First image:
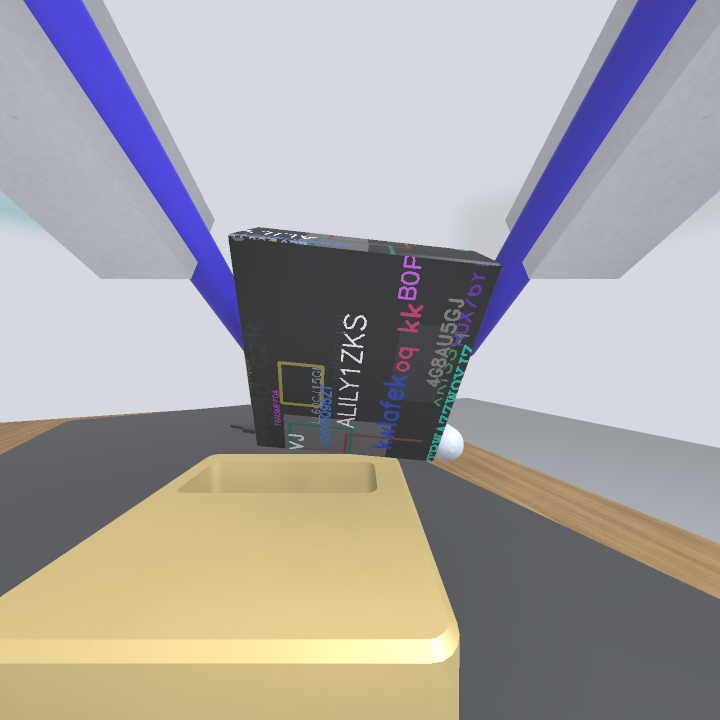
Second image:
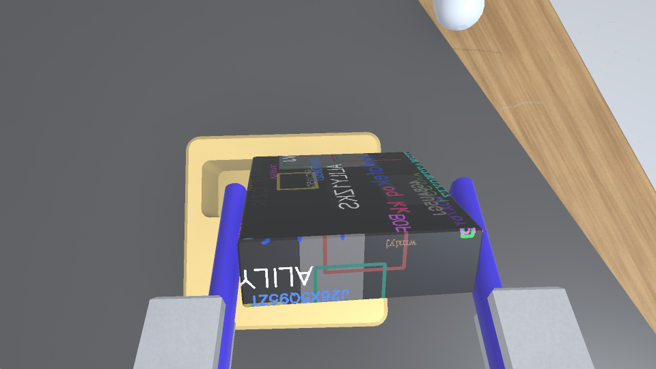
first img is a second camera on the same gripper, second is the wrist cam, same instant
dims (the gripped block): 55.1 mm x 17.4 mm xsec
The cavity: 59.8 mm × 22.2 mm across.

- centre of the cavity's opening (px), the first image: (285, 475)
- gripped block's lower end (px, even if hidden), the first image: (347, 433)
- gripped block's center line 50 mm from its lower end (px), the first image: (363, 284)
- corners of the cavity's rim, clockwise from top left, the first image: (172, 492), (214, 462), (374, 462), (378, 492)
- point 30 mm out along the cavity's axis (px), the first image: (285, 385)
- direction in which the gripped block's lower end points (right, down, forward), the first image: [-0.10, 0.86, 0.51]
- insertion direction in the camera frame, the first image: [0.00, 1.00, 0.02]
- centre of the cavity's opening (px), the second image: (279, 186)
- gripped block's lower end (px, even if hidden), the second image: (332, 177)
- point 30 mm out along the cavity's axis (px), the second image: (268, 174)
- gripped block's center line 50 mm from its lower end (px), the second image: (356, 248)
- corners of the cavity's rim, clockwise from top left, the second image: (201, 160), (356, 156), (358, 213), (201, 217)
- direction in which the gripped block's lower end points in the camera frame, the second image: [-0.11, -0.36, 0.93]
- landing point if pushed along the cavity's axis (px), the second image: (332, 182)
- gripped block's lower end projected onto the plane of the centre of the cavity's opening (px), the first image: (347, 474)
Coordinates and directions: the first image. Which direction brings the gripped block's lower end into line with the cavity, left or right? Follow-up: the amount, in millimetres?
left, 20.4 mm
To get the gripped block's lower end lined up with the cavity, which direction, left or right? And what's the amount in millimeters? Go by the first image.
left, 20.4 mm
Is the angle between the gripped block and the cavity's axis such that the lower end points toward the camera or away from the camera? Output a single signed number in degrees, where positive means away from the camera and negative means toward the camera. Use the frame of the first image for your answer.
30
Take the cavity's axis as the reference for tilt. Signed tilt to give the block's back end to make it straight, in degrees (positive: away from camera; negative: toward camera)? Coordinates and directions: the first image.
+30°
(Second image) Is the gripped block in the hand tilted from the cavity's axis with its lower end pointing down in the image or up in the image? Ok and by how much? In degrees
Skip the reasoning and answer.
up, 29°
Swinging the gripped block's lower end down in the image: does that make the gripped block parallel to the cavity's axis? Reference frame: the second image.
yes
